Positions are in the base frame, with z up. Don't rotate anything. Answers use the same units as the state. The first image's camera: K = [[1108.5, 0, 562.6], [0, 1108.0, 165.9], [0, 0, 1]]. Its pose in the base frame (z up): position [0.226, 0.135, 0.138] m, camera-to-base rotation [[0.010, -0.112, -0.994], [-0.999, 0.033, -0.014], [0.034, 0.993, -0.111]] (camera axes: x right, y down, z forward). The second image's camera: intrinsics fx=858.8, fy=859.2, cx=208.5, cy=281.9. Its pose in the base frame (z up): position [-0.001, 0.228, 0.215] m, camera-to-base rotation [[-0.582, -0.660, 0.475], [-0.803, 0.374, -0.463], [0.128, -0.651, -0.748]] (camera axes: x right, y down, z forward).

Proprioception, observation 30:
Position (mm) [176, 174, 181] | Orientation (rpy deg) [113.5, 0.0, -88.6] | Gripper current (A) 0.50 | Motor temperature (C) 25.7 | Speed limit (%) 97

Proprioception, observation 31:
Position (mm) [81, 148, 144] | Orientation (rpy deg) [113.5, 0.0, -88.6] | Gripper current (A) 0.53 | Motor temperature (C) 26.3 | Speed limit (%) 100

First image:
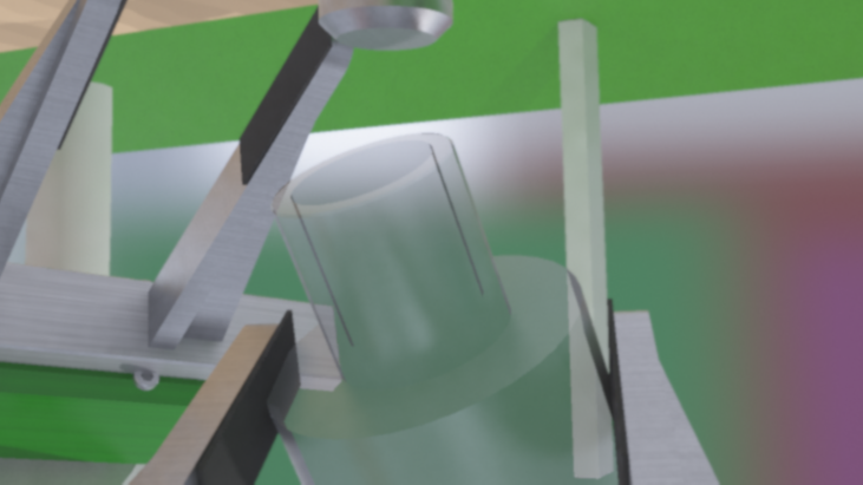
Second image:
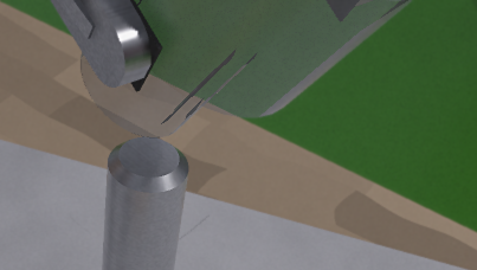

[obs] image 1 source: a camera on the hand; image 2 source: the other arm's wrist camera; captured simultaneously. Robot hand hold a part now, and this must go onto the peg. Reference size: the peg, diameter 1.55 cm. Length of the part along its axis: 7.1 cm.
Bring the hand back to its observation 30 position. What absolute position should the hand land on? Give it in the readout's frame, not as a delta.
[176, 174, 181]

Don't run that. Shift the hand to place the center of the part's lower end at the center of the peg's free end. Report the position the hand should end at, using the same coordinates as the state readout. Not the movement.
[78, 145, 128]
